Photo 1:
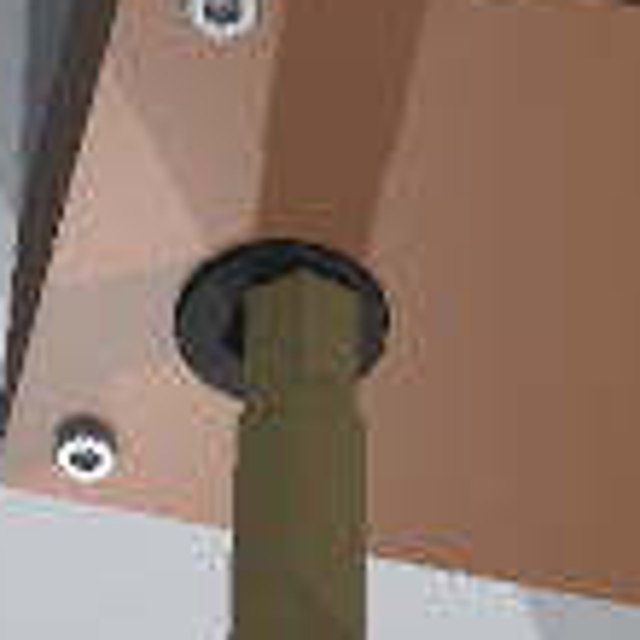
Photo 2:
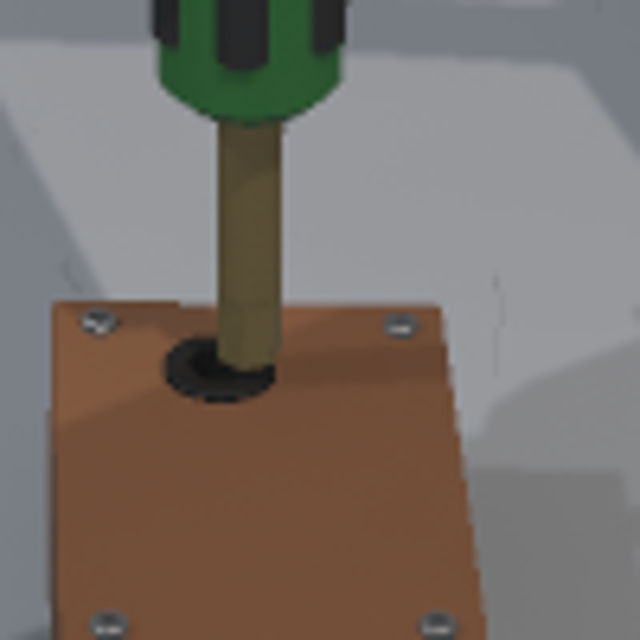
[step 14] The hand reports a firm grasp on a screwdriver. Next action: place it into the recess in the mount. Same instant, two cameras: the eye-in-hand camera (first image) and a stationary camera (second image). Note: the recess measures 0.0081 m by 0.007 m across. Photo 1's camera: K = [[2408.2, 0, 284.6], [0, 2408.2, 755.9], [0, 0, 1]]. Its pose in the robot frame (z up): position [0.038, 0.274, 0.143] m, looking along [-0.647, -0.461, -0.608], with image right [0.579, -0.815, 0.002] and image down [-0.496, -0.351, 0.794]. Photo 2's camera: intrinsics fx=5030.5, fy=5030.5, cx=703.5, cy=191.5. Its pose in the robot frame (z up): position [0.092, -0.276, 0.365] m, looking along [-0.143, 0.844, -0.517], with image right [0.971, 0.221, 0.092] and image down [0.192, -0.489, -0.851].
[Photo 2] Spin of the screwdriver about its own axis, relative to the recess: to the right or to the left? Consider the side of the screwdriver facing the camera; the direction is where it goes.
right
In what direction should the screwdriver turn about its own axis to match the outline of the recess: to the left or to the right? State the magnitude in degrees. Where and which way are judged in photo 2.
15.4° left
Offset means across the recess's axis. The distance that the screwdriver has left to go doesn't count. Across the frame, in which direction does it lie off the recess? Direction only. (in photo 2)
right
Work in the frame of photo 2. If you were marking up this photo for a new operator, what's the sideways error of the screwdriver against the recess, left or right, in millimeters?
Right, 3.5 mm
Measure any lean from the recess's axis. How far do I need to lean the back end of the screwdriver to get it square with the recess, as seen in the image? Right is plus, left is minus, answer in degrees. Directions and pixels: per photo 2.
2.5°
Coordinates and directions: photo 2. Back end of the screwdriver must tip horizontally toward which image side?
Right
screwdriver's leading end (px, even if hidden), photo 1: (302, 310)
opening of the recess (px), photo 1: (281, 333)
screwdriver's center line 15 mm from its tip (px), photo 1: (299, 492)
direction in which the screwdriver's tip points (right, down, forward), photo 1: [0.01, -0.82, 0.58]
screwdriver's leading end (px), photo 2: (249, 355)
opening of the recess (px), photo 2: (219, 363)
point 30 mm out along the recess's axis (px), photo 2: (230, 151)
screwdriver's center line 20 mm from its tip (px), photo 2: (249, 214)
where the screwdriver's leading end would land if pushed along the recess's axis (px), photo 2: (248, 365)
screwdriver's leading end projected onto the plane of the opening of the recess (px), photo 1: (302, 294)
